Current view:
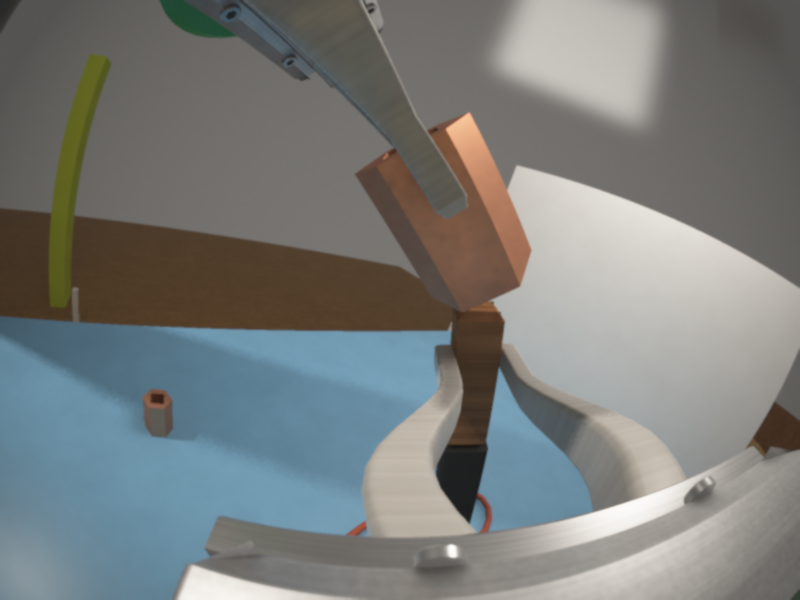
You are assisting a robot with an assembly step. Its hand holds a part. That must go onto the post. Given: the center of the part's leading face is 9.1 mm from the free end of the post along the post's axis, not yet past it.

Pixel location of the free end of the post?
[478, 306]
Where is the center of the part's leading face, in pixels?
[481, 274]
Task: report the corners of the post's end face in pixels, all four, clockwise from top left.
[457, 299], [493, 300], [501, 313], [461, 312]
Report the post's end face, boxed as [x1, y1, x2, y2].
[457, 299, 501, 313]
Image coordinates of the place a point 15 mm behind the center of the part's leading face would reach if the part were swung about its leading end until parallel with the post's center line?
[484, 215]
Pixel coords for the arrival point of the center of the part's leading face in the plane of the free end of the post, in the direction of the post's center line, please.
[479, 308]
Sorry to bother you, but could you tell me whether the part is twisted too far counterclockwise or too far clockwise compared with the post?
Clockwise
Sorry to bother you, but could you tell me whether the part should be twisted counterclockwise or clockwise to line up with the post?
Counterclockwise
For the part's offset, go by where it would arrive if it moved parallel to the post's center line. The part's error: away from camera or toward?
Toward the camera.
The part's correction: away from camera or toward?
Away from the camera.
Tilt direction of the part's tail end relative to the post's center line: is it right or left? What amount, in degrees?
left, 26°
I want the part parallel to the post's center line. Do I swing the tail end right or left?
right
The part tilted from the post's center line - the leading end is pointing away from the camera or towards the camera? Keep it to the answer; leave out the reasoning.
away
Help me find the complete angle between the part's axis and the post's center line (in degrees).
33°
